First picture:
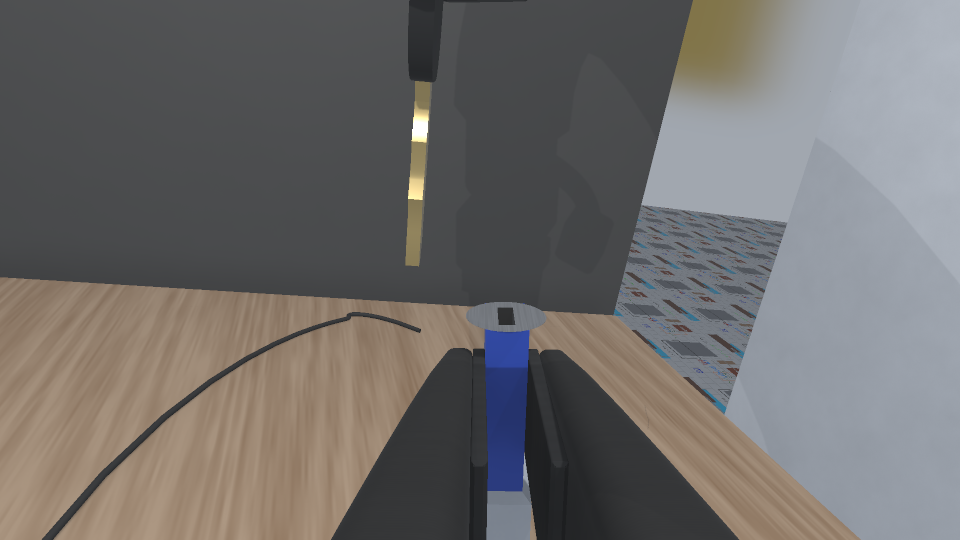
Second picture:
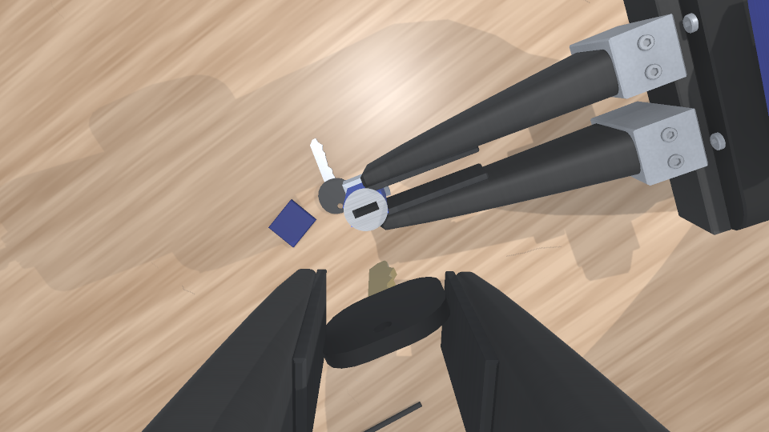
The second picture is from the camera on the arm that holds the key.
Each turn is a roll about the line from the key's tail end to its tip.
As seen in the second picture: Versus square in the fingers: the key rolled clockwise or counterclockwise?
Counterclockwise
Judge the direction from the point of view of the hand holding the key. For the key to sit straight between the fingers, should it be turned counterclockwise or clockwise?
Clockwise
